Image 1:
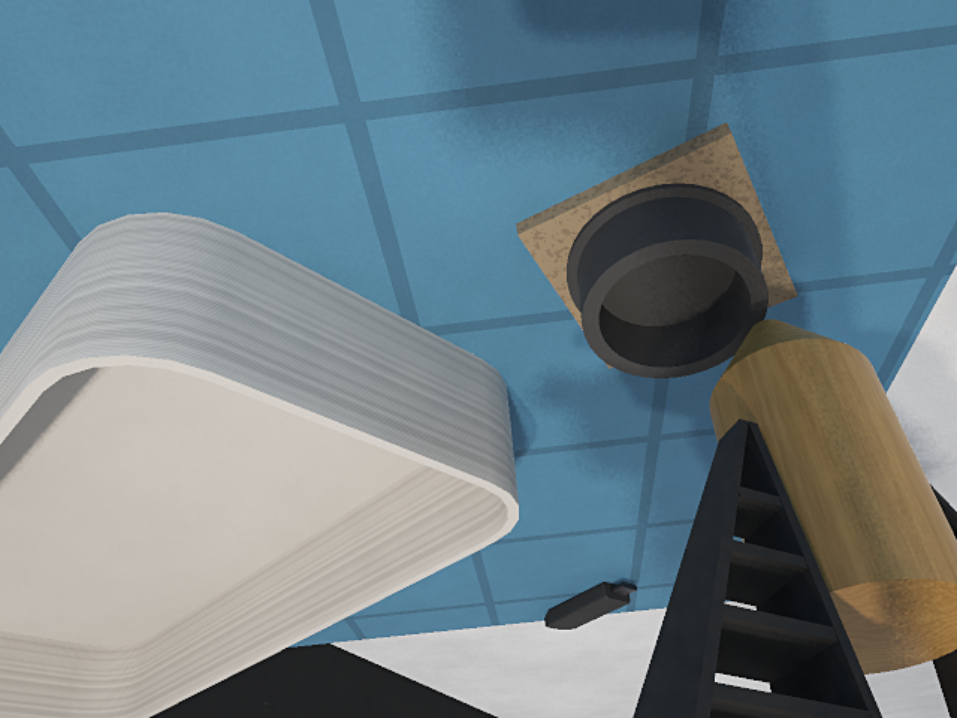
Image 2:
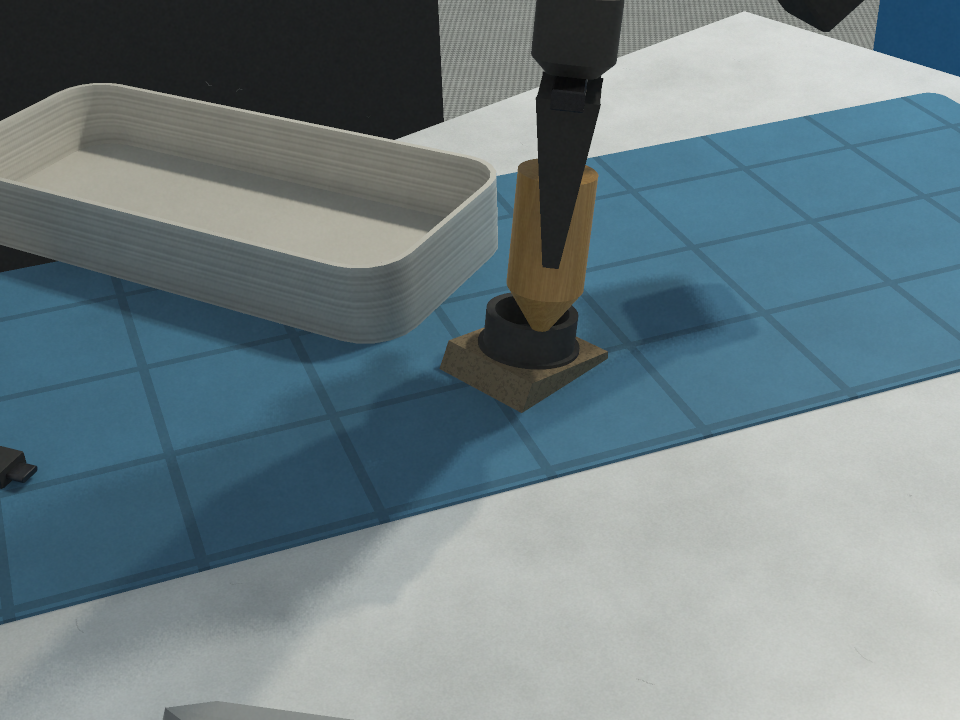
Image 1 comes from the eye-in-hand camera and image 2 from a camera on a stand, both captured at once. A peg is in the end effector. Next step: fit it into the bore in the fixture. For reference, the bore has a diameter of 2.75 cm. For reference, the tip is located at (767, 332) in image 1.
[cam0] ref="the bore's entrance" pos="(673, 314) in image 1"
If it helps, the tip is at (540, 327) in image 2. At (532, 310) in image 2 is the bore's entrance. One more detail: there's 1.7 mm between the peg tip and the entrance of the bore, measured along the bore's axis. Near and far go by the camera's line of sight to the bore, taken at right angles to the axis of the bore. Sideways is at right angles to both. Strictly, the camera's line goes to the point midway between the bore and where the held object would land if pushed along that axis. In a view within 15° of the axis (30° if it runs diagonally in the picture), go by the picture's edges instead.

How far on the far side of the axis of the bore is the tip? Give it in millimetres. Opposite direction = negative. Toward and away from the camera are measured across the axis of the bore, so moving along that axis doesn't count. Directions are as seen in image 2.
-17.2
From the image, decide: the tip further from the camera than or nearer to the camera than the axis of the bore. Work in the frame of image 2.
nearer
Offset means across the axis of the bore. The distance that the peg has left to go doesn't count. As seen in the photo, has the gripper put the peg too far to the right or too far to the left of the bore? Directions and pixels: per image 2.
It has put it too far to the right.
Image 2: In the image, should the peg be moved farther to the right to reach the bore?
No
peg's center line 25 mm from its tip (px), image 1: (805, 436)
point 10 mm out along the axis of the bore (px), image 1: (682, 352)
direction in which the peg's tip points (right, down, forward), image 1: [0.01, -0.70, 0.71]
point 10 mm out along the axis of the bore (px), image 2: (535, 285)
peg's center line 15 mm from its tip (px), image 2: (544, 289)
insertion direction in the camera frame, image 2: [-0.08, 0.89, 0.45]
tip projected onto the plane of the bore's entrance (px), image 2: (539, 331)
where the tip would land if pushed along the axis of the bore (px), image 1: (764, 326)
